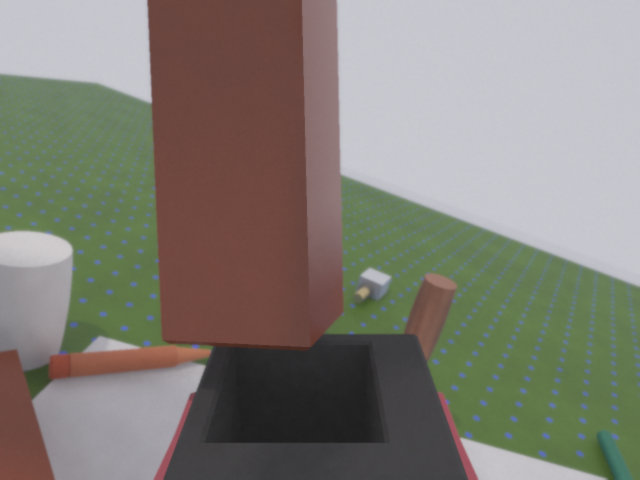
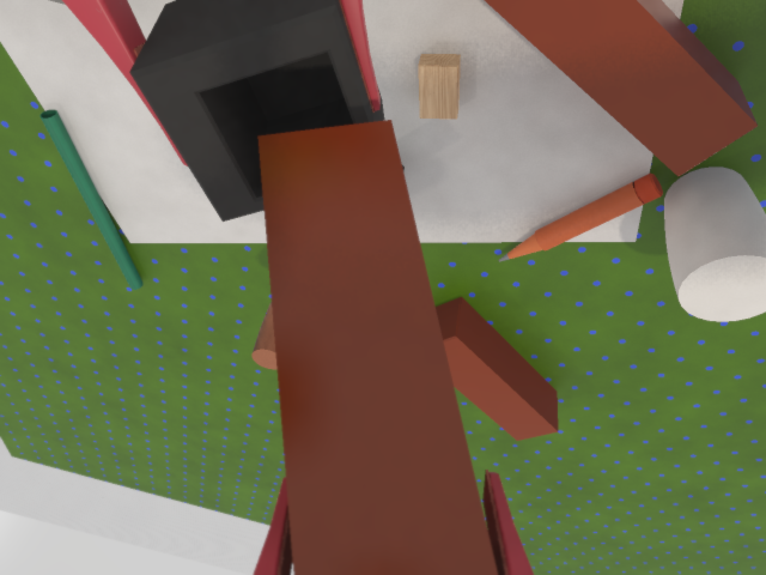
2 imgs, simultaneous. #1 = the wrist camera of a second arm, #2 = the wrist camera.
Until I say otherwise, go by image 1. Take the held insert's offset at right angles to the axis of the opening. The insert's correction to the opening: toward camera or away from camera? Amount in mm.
Toward camera, 11.0 mm.

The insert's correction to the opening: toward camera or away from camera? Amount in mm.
Toward camera, 11.0 mm.

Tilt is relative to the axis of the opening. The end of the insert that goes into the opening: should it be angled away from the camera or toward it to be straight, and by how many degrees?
Away from the camera, 16°

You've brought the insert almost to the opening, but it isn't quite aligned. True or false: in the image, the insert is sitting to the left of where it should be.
True
